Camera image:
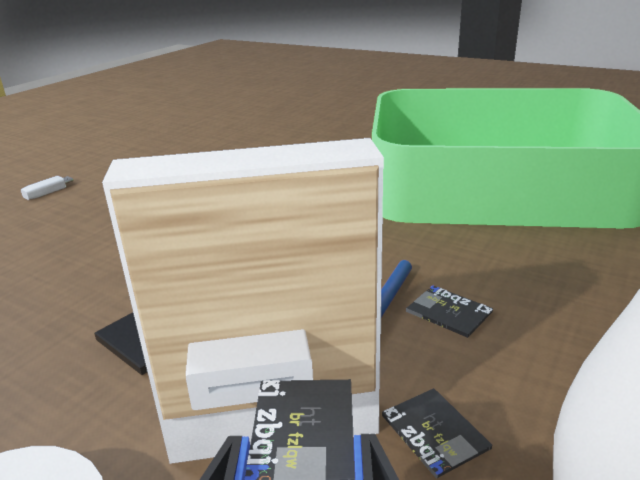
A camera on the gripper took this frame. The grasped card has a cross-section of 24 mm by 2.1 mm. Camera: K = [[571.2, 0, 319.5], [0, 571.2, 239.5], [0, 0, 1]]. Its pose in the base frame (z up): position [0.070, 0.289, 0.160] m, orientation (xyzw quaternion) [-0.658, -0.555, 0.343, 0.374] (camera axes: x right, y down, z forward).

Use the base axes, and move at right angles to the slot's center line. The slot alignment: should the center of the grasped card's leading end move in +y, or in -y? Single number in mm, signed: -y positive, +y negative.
15
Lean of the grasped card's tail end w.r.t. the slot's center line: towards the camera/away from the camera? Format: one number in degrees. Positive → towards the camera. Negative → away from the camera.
2
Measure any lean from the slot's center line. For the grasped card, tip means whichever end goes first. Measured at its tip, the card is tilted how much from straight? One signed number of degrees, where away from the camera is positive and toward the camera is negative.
+2°
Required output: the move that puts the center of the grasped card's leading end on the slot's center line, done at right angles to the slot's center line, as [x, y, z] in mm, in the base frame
[0.0, -14.8, -8.0]
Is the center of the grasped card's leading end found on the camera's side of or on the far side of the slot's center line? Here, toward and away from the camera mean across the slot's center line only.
Camera's side
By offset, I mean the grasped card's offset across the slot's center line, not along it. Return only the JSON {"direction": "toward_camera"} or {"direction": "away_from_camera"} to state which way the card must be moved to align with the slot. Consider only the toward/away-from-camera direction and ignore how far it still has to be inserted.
{"direction": "away_from_camera"}
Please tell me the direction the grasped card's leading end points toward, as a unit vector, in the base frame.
[-0.99, 0.16, -0.03]
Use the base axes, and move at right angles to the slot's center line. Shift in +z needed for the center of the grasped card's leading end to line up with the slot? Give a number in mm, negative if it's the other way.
-8
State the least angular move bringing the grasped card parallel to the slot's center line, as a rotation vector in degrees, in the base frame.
[0, 2, 9]
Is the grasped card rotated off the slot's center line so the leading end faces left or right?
Right
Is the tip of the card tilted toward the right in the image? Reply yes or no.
yes
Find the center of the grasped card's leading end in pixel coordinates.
(306, 382)
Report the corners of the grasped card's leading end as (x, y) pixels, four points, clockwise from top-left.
(260, 380), (351, 378), (351, 384), (261, 386)
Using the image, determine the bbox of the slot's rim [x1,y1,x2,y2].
[207, 376, 293, 393]
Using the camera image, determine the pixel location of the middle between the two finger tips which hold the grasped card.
(302, 452)
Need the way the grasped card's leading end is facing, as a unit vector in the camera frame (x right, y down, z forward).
[0.02, -0.46, 0.89]
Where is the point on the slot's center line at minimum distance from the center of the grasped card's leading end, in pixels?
(253, 412)
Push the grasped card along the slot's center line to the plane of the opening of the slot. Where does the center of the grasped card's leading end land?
(301, 356)
